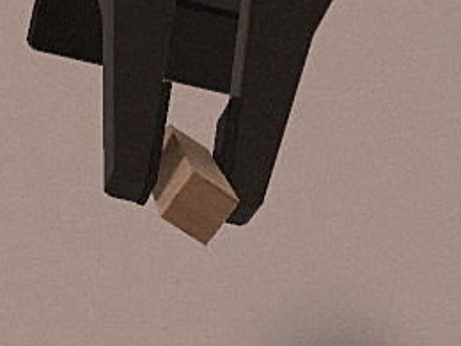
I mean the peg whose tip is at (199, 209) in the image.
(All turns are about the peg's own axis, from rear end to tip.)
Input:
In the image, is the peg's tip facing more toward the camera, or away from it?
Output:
Toward

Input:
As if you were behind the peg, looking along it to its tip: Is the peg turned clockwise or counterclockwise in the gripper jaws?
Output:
Counterclockwise
